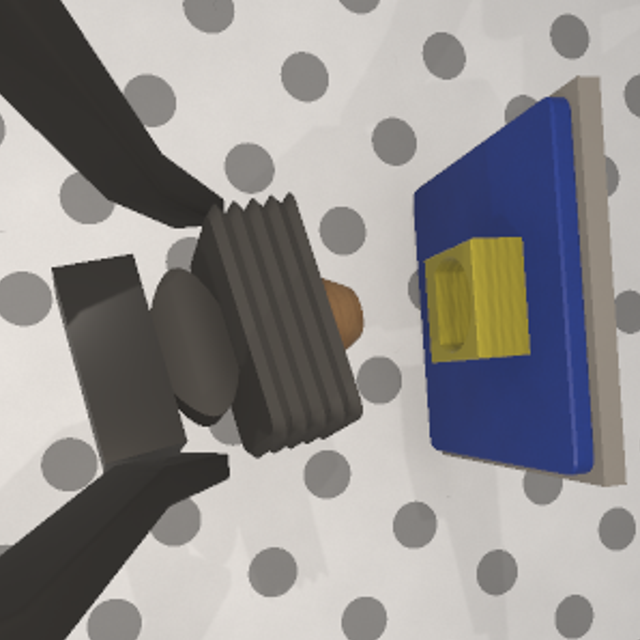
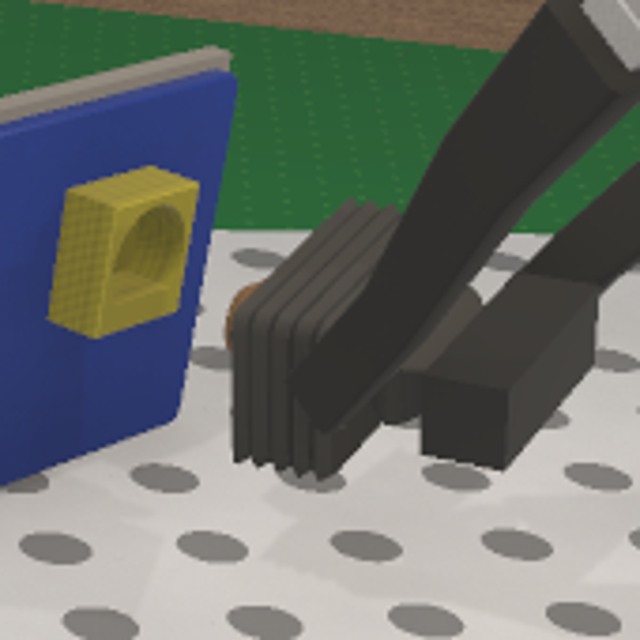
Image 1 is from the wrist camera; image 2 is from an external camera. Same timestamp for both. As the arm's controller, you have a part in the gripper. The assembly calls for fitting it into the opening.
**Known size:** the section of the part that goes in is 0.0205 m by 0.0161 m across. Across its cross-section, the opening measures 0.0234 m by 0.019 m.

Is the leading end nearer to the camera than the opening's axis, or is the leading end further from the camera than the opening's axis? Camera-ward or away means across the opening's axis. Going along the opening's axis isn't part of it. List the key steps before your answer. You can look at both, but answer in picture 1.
Picture 1: leading end at [351, 312], opening at [449, 305]
Picture 2: leading end at [239, 319], opening at [148, 261]
Let g be the gap along the axis, d the offset away from picture 1's camera, and s the offset downward in picture 1
s ≈ 0.6 mm
In picture 1 it looks 23.7 mm out along the axis: 0.9 g + 0.43 d = 23.7
In picture 2 it looks 4.2 mm across the axis (down is positive): 0.95 d - 0.3 s = 4.2
Solving: g = 24.1 mm, d = 4.6 mm
So: Further
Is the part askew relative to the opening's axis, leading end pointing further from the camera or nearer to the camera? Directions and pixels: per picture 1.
Further
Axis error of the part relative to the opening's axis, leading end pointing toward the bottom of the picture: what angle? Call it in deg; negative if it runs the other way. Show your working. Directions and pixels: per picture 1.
Leading end at [351, 312]
50 mm back along its center line: [148, 358]
If it were straight, that would be at [141, 324]
The difference has a component of 34.3 px toward the bottom of the picture
At about 4.51 px/mm, that's 34.3 / 4.51 = 7.6 mm
Its rear end leans asin(7.6 / 50) = 9° that way, so its leading end points toward the top of the picture
So: -9
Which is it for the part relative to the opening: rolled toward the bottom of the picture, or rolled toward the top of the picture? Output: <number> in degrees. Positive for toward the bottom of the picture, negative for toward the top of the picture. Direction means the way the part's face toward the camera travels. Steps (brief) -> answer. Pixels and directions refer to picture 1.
Across its leading end, its midline runs from [343, 288] to [359, 337]
Matched to the opening, that would run from [345, 287] to [357, 338]
So it's rolled about 13° toward the top of the picture
So: -13
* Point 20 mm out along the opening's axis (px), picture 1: [373, 309]
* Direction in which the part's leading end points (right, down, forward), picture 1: [0.90, -0.24, 0.35]
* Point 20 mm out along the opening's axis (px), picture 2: [227, 291]
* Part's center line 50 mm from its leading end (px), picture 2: [476, 363]
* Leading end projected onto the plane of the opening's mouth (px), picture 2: [145, 283]
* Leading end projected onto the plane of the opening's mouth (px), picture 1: [441, 308]
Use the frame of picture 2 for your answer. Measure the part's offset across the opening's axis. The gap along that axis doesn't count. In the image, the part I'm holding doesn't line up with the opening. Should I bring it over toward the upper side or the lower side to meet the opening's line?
upper
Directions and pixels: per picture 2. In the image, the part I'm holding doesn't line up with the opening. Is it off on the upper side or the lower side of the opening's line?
lower
